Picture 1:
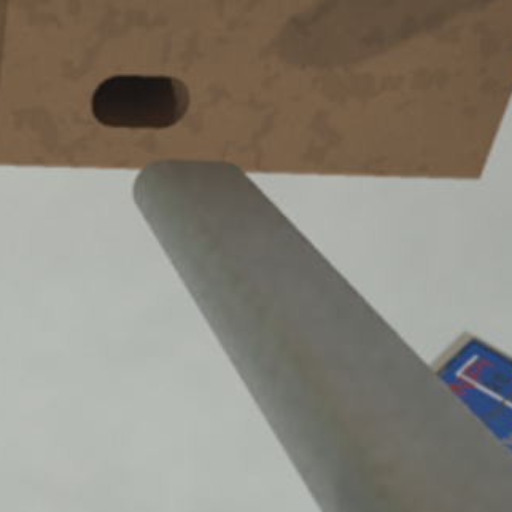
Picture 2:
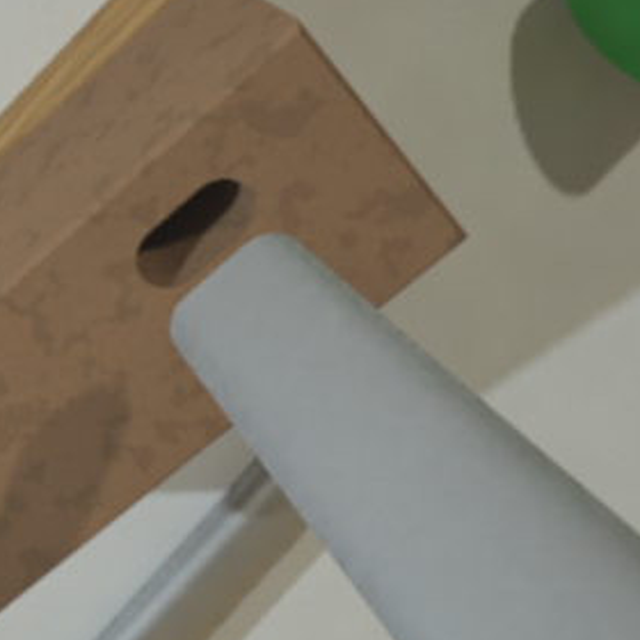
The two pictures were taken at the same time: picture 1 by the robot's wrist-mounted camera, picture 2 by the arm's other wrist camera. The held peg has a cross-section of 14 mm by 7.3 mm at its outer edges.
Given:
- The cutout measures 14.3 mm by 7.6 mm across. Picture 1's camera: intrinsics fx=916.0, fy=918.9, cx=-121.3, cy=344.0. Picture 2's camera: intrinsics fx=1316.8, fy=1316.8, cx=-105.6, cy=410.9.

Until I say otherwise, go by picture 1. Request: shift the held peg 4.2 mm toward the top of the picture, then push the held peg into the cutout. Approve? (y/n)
No. Swing the held peg's tail end 2 degrees to the right, pivoting on its tip. Then make that move, and guide it straight in.
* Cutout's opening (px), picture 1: (140, 102)
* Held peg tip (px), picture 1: (189, 188)
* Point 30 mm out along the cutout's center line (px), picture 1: (211, 171)
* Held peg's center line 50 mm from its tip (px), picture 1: (369, 423)
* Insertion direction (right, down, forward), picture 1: [-0.03, -0.50, 0.87]
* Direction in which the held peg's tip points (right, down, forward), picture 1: [0.02, -0.51, 0.86]
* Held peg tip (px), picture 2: (238, 298)
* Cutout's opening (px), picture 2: (195, 234)
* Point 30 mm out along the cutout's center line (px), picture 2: (290, 354)
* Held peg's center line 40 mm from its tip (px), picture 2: (450, 525)
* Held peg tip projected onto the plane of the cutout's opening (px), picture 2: (169, 209)
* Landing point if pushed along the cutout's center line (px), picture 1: (136, 131)
